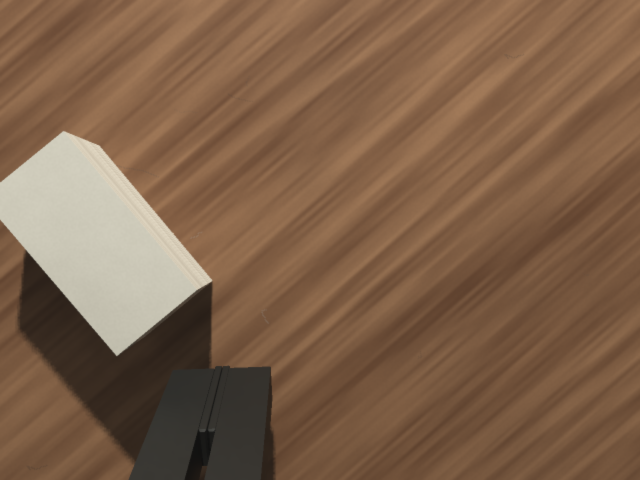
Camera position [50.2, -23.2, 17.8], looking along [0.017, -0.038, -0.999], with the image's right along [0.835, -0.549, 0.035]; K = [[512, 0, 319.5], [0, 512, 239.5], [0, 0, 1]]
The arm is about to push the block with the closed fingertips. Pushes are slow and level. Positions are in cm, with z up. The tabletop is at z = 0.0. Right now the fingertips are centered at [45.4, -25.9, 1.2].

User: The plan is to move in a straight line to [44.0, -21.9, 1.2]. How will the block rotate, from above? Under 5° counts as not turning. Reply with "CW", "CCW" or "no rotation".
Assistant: CW
